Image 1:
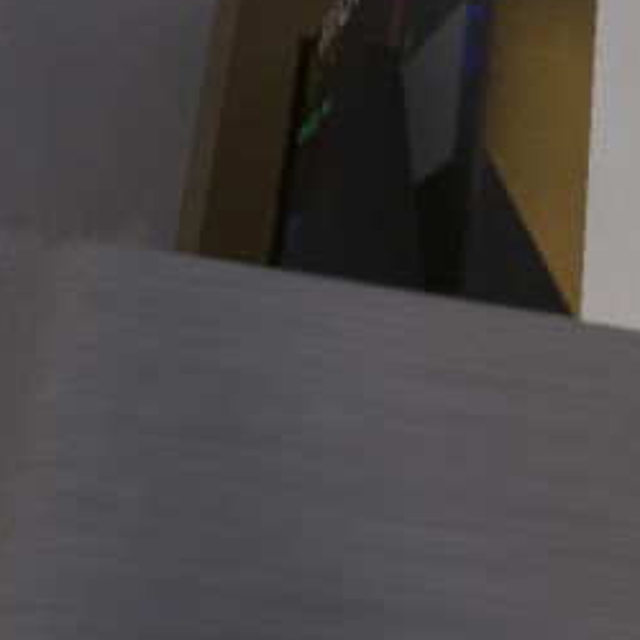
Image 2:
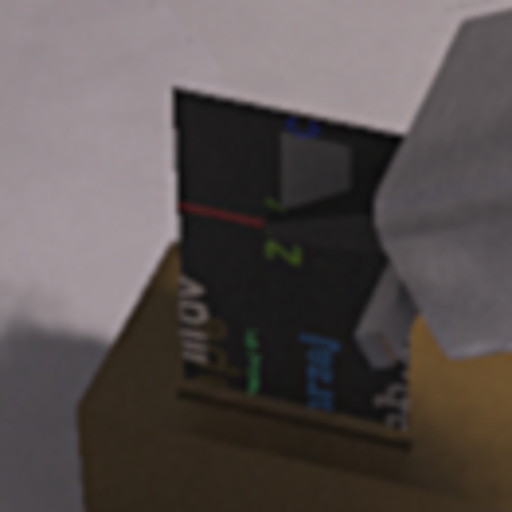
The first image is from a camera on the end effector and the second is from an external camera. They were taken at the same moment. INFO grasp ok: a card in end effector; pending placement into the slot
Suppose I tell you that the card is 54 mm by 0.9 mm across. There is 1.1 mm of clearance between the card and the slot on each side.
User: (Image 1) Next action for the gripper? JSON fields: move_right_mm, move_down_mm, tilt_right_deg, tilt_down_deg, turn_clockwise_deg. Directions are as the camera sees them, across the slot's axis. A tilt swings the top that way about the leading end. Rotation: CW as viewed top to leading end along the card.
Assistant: {"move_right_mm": 0.1, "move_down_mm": -0.4, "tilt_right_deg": 0, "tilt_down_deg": 0, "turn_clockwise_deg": 0}
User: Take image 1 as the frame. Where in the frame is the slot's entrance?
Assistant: [286, 207]
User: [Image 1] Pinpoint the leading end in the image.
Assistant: [293, 203]
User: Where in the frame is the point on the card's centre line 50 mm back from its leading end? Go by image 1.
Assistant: [383, 110]
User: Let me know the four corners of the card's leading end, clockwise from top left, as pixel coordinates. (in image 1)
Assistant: [313, 43], [318, 44], [271, 379], [265, 378]
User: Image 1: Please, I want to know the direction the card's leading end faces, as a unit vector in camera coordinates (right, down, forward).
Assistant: [-0.27, 0.34, 0.90]
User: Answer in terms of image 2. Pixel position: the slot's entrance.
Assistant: [293, 418]
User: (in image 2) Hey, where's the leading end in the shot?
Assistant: [295, 403]
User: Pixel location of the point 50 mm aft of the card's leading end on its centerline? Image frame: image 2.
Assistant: [293, 239]
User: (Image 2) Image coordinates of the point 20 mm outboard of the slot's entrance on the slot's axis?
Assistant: [292, 355]
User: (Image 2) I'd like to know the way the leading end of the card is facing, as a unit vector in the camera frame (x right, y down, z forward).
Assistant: [-0.01, 0.81, 0.59]
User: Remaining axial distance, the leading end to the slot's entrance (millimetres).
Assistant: 5 mm
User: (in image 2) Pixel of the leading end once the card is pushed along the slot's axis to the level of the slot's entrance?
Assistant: [295, 418]
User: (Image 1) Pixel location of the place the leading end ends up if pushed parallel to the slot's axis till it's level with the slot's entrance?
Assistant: [286, 210]
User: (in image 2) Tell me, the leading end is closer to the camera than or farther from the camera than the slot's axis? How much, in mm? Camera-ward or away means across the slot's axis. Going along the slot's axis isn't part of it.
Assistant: 0 mm
